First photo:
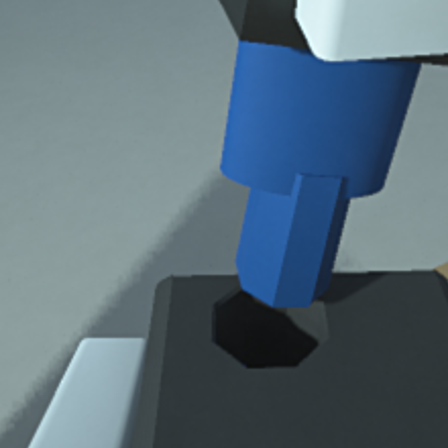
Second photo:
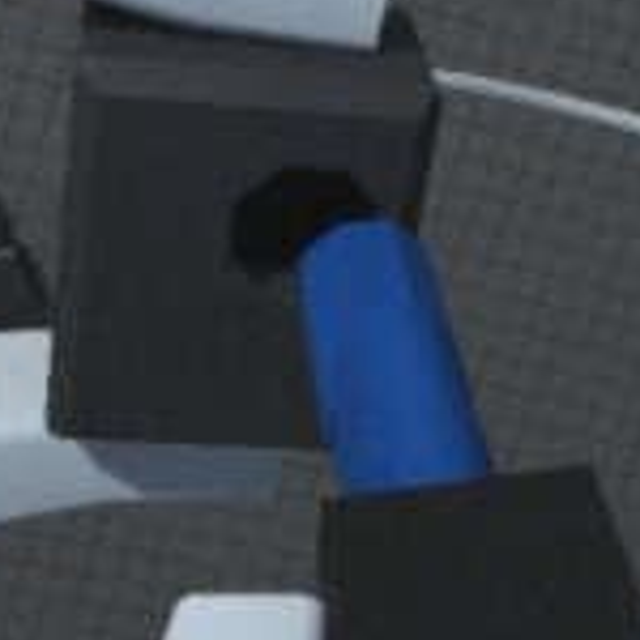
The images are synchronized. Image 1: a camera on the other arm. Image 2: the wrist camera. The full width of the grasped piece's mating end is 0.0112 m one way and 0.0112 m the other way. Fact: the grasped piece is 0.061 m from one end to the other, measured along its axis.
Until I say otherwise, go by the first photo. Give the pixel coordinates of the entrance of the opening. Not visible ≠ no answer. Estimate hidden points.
[269, 320]

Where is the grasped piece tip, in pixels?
[280, 278]

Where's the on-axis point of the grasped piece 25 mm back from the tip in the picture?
[322, 95]

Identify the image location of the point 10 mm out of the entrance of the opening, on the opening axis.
[271, 253]

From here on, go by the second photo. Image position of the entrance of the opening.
[306, 236]

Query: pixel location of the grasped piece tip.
[361, 268]

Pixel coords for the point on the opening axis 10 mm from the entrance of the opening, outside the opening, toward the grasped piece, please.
[316, 301]

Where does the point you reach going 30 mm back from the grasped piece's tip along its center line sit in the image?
[436, 566]

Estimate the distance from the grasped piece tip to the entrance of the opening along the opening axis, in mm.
2.0 mm

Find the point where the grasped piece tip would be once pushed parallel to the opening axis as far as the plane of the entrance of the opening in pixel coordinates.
[359, 255]

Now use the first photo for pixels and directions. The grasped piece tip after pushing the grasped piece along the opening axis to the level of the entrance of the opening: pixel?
[280, 290]

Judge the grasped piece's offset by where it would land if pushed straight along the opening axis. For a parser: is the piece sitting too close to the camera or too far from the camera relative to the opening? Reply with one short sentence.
It is too far from the camera.

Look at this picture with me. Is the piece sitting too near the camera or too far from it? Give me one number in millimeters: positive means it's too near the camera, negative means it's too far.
-5.0 mm

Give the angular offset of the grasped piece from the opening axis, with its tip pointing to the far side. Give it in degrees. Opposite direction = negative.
-6

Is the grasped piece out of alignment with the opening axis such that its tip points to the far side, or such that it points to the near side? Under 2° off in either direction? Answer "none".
near side

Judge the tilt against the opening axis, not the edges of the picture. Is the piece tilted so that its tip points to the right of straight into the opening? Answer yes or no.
no

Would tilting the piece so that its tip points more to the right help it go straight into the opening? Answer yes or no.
yes
